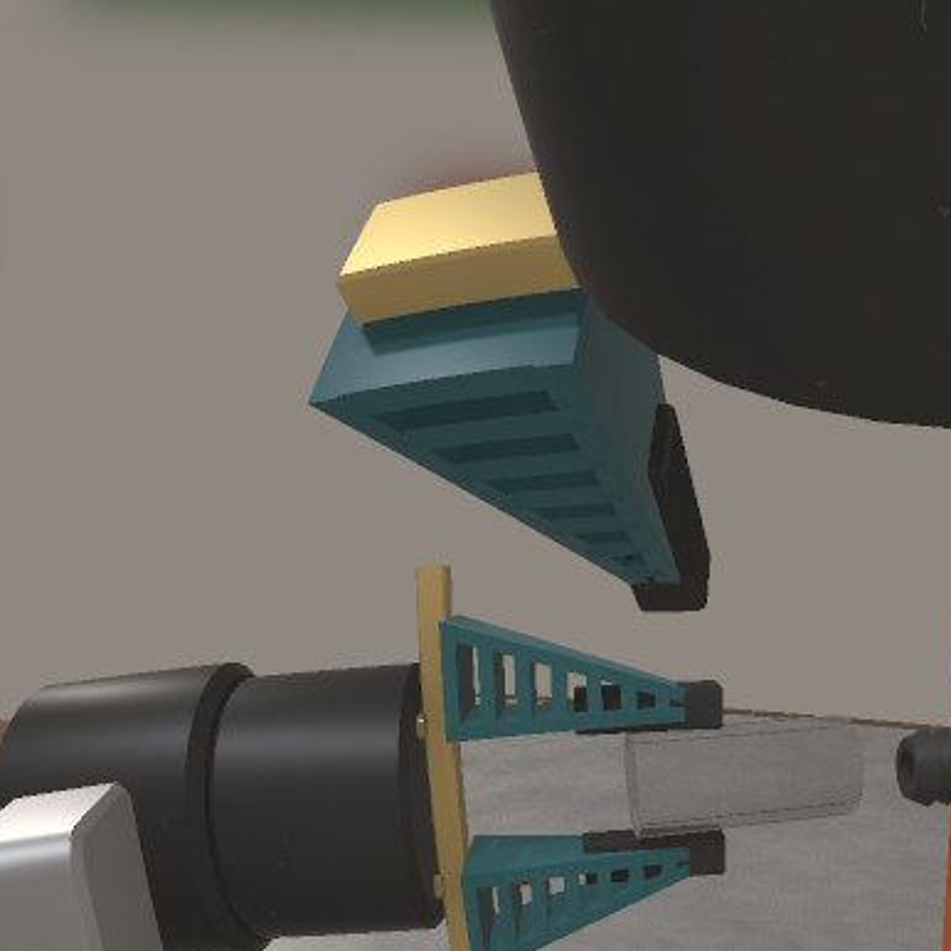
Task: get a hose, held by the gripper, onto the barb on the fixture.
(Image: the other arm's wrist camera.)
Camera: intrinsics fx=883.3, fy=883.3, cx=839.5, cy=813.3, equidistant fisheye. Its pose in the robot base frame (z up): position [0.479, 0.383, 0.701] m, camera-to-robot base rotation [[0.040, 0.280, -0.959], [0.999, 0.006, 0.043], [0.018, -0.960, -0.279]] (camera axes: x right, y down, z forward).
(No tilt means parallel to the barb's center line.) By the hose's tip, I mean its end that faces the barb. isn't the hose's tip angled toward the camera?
no
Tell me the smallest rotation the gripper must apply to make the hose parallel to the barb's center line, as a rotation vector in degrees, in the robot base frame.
[-1, 0, -4]
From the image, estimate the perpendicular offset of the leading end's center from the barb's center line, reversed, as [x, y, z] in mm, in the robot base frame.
[9.7, 2.5, 0.9]
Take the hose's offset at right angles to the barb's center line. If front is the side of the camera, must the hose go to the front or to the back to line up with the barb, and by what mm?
To the front, 10.0 mm.
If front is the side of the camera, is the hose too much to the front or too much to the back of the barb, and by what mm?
Too much to the back, 10.0 mm.
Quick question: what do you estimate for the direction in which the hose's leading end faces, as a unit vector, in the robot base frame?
[-0.31, 0.95, 0.02]
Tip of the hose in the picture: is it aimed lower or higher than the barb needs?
higher
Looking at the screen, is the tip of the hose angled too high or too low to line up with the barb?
Too high
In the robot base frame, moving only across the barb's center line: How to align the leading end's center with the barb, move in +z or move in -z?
+z
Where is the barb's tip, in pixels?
(906, 768)
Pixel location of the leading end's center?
(845, 764)
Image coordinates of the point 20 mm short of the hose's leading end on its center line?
(761, 772)
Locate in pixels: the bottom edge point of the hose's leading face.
(849, 814)
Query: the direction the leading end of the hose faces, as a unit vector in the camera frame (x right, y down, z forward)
[0.94, -0.11, 0.33]
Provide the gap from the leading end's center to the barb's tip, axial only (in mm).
11.2
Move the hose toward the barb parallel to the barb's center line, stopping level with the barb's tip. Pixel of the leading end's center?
(891, 762)
